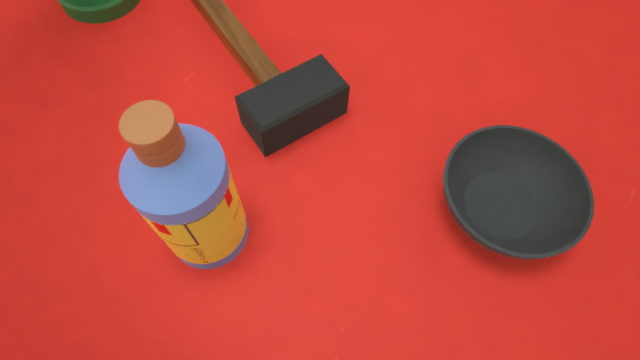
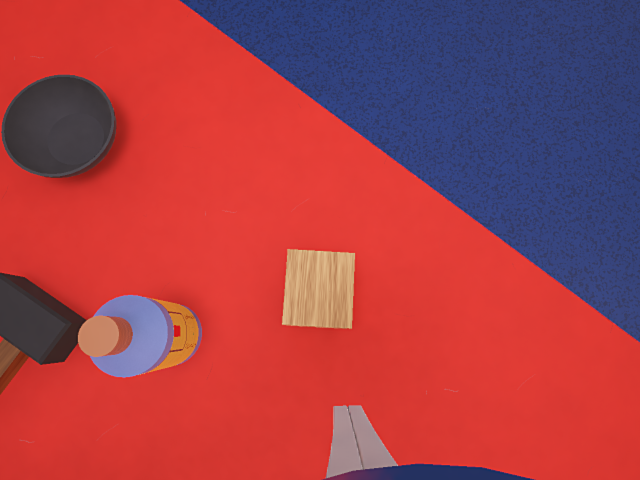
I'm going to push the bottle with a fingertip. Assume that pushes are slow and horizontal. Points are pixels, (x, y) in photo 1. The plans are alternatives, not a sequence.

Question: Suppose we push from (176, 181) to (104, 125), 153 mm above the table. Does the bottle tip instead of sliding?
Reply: Yes.

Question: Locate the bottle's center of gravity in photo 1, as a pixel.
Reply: (191, 198)

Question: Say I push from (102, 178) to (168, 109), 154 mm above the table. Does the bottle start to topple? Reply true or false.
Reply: true
